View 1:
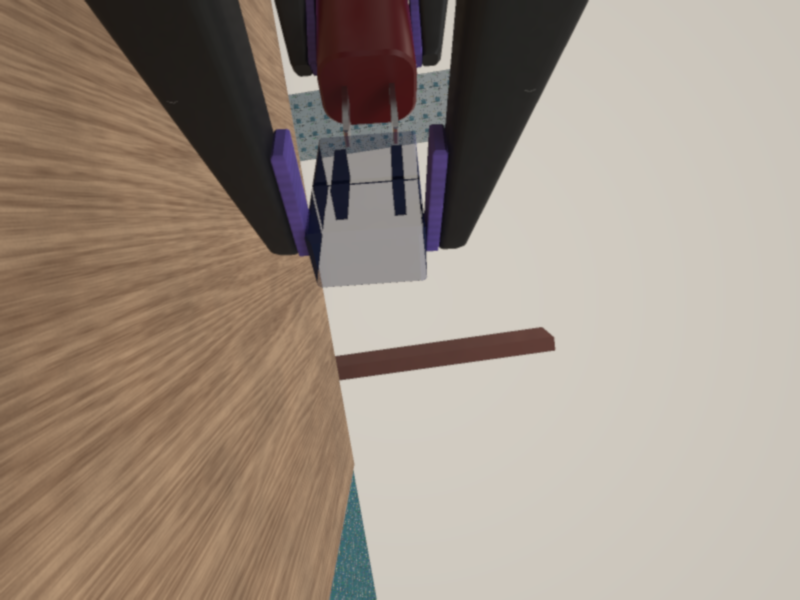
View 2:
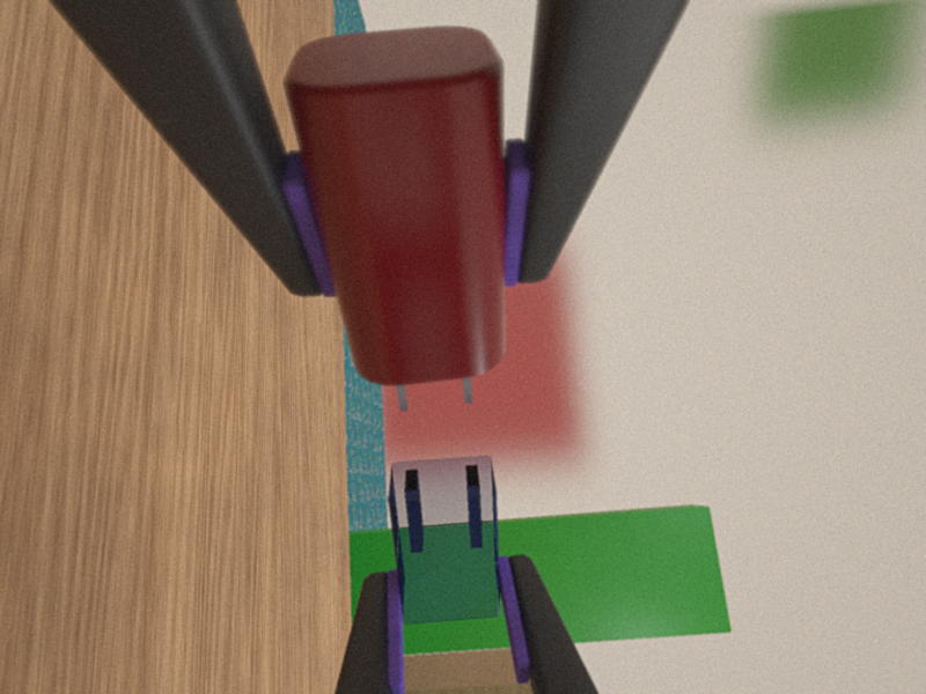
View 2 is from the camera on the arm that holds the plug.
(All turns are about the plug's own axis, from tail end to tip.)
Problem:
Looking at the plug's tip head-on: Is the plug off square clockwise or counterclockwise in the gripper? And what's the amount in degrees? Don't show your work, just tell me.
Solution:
Clockwise, 2.6°
